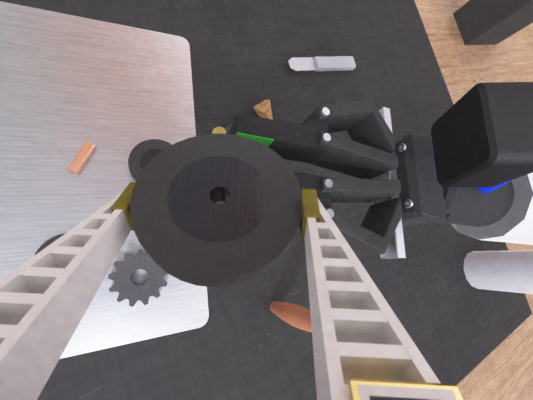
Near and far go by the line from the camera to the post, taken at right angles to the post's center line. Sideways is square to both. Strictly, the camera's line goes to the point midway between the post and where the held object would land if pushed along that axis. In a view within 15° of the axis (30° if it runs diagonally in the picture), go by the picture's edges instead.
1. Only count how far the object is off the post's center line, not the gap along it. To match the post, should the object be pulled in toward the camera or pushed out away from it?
Pushed out
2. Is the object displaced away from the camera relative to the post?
No
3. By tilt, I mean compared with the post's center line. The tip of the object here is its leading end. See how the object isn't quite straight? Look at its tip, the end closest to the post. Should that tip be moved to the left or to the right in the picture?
Right
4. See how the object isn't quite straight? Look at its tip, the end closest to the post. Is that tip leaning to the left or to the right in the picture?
Left
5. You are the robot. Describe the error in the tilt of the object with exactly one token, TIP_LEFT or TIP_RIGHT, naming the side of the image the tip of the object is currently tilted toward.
TIP_LEFT
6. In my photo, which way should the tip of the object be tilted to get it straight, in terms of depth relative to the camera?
Away from the camera
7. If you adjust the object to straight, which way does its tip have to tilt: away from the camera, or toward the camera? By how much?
Away from the camera, 12 degrees
